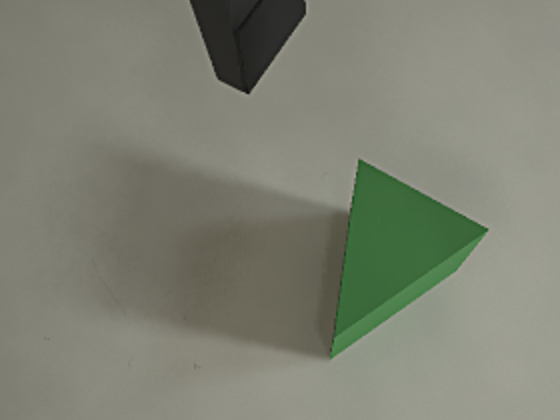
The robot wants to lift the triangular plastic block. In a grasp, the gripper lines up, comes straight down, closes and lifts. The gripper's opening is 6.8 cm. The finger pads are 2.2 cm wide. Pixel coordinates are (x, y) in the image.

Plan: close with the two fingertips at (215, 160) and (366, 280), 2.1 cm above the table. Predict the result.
A finger hits the triangular plastic block on the way in.
